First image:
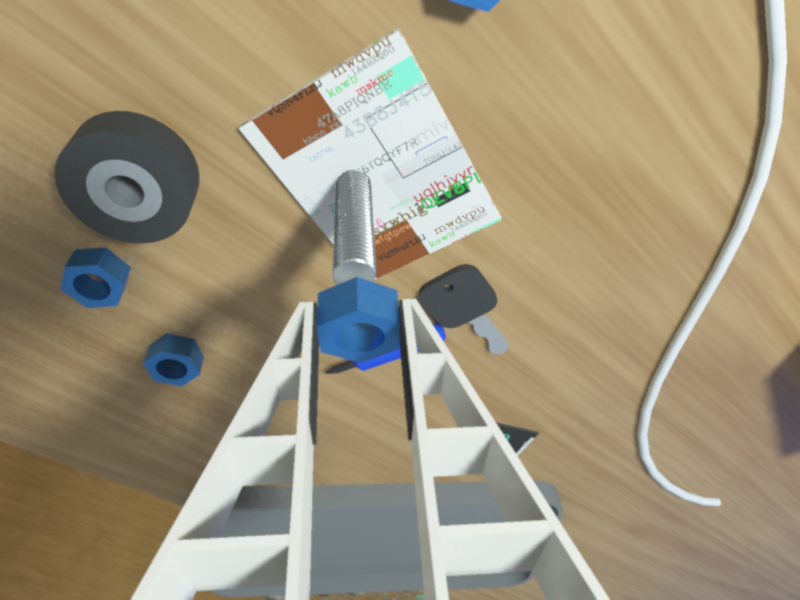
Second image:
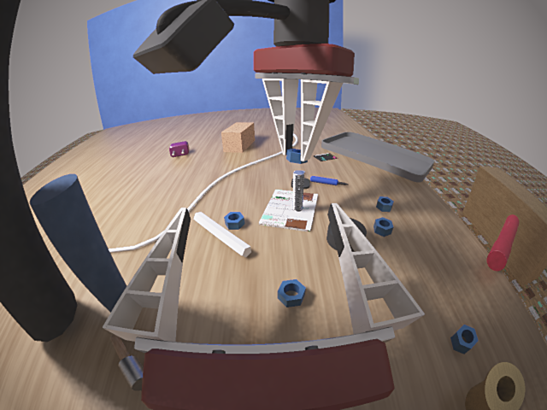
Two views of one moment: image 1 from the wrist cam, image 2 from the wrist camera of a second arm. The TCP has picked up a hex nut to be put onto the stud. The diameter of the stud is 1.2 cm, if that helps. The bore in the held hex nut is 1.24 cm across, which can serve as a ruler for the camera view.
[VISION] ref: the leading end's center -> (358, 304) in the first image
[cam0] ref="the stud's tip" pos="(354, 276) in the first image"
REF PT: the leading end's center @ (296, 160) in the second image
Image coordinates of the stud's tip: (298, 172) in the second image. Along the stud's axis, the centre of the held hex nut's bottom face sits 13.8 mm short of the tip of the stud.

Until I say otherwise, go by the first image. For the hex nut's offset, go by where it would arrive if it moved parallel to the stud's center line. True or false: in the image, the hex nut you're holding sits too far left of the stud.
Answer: False
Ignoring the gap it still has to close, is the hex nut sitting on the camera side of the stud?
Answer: Yes
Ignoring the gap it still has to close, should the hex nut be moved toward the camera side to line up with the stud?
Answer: No
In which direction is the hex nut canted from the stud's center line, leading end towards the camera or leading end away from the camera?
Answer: towards
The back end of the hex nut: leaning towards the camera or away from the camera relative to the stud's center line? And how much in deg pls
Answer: away, 10°
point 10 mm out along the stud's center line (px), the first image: (354, 301)
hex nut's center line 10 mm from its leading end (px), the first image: (359, 337)
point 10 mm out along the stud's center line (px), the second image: (299, 163)
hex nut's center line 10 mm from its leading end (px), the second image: (297, 151)
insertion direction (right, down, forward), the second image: [0.03, 0.83, 0.56]
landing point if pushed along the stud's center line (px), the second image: (296, 172)
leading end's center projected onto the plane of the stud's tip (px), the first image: (358, 269)
